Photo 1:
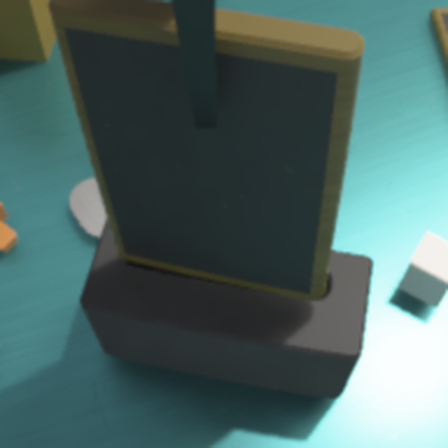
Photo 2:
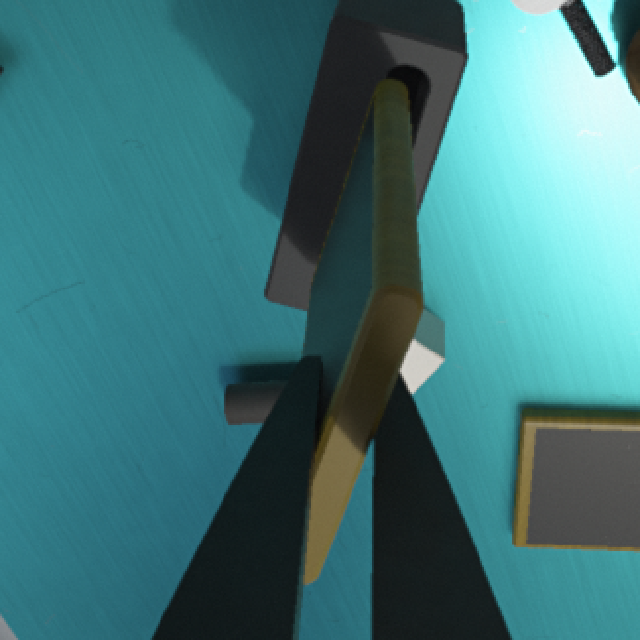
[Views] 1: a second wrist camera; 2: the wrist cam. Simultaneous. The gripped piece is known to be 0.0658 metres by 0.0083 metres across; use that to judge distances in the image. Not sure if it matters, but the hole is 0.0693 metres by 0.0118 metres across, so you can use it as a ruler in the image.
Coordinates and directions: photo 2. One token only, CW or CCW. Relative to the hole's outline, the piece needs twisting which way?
CCW

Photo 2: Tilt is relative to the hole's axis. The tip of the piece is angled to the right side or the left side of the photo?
It is angled to the left side.

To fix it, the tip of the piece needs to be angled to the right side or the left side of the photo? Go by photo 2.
It needs to be angled to the right side.

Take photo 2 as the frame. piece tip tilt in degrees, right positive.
-3

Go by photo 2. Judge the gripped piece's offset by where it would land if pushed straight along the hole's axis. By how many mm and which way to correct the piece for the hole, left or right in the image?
5.4 mm right

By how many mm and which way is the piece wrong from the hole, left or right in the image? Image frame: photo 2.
5.4 mm left

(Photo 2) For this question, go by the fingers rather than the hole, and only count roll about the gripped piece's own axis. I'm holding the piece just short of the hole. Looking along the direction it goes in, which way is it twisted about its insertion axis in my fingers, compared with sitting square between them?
Clockwise

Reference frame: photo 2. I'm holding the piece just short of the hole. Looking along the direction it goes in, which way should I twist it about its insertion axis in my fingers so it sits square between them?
Counterclockwise

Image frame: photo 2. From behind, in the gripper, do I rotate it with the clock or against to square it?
against
